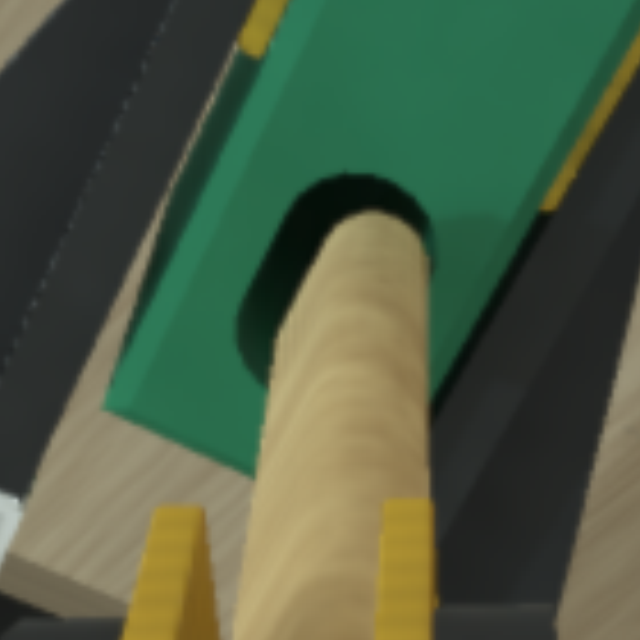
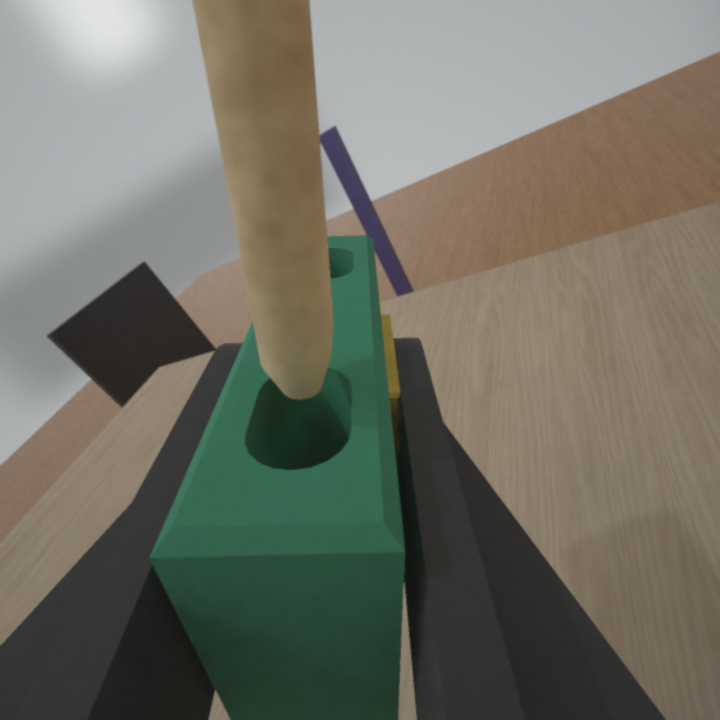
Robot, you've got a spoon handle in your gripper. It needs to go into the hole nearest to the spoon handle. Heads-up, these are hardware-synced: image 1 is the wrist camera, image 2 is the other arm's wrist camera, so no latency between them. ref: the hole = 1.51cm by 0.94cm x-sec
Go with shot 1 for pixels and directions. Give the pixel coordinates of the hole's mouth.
(335, 293)
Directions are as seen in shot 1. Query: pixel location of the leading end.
(352, 282)
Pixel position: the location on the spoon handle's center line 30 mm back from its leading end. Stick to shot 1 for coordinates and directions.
(334, 524)
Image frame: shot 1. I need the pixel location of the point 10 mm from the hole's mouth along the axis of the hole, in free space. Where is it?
(329, 359)
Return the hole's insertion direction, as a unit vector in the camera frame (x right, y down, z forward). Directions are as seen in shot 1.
[-0.04, -0.55, 0.83]
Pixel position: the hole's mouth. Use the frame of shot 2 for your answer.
(302, 409)
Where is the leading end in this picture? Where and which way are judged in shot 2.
(304, 376)
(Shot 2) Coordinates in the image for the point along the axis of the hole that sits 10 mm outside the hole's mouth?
(289, 314)
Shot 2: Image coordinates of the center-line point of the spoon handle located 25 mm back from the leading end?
(264, 56)
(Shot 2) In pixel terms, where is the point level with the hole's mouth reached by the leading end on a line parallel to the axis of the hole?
(306, 396)
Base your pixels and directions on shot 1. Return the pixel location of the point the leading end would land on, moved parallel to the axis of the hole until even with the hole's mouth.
(354, 267)
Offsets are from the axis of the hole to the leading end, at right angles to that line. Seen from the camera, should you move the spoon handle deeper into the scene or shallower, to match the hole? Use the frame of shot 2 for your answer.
Shallower
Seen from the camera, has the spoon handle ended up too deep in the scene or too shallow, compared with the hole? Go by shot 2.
Too deep
